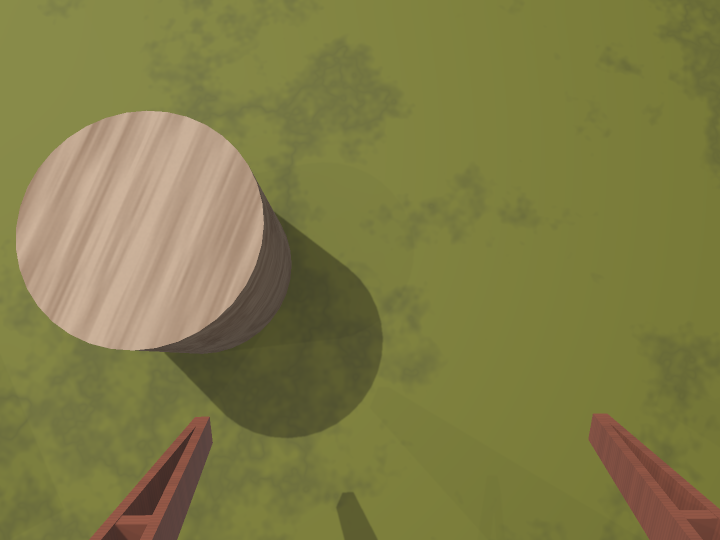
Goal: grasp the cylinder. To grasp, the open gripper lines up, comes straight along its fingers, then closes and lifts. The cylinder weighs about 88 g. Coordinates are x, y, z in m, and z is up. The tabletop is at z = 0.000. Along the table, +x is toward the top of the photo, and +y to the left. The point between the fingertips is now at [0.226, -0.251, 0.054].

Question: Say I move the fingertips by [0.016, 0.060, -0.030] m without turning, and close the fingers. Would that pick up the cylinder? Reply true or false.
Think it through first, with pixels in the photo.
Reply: Open fingertips: [33, 356] and [330, 354]
Their height above the table: 0.024 m
Way in: clear.
The fingers overlap it by 0.004 m from their tips.
They only catch its edge, so the first finger pushes it aside.
Answer: false
